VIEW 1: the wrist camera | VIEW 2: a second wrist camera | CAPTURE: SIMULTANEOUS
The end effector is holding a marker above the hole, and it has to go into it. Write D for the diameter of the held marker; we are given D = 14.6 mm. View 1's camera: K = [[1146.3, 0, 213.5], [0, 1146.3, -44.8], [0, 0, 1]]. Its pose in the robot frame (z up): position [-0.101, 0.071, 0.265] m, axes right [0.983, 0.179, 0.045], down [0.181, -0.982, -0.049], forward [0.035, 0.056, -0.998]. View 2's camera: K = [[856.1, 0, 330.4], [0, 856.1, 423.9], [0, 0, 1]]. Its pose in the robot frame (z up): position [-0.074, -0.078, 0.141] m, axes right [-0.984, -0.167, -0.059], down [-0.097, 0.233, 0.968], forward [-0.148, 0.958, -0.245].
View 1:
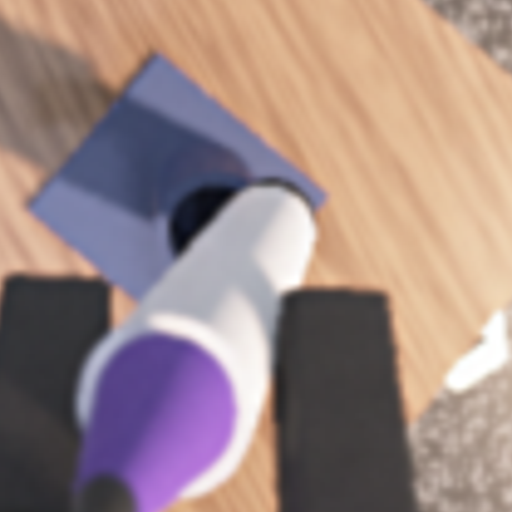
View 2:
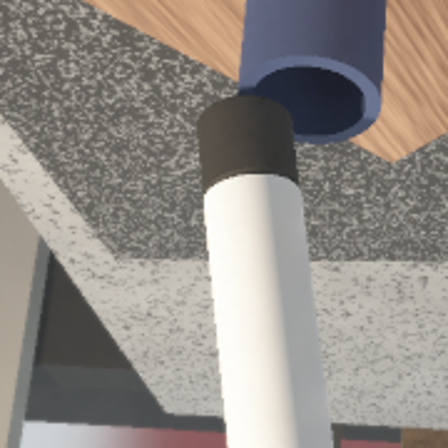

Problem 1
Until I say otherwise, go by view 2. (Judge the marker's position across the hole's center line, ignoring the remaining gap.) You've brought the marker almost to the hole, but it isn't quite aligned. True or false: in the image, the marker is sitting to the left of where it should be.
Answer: True

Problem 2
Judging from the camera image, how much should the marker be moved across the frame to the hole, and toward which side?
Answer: 9.7 mm toward the right

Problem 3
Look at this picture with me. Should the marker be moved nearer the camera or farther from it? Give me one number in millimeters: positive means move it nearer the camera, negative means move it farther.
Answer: +3.8 mm

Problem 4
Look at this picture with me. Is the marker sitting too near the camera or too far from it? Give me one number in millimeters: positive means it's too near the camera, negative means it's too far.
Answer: -3.8 mm

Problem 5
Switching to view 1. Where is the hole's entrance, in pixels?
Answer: [215, 233]

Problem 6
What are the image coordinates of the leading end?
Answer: [274, 219]

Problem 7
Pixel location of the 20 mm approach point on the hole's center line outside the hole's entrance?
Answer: [221, 257]

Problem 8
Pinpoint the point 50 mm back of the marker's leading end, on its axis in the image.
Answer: [241, 276]

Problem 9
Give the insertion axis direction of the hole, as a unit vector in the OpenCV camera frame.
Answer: [-0.04, 0.05, 1.00]

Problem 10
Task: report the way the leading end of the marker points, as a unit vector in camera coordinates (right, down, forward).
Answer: [0.14, 0.08, 0.99]

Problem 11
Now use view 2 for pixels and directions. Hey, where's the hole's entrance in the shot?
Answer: [309, 103]

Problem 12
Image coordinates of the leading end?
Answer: [243, 119]

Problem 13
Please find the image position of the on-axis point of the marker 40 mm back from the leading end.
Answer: [272, 369]

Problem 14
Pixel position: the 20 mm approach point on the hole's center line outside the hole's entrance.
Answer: [300, 224]

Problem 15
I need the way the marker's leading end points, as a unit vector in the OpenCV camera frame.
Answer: [-0.12, -0.97, 0.22]

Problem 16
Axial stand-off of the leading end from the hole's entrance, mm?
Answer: 1.5 mm

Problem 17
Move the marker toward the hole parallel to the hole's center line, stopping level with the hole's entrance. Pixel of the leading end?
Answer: [244, 110]

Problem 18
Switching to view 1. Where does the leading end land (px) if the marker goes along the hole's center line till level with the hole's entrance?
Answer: [273, 217]

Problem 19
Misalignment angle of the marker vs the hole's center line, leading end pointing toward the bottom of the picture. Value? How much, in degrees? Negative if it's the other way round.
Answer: 2

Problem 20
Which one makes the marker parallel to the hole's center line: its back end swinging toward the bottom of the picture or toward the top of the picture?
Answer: down
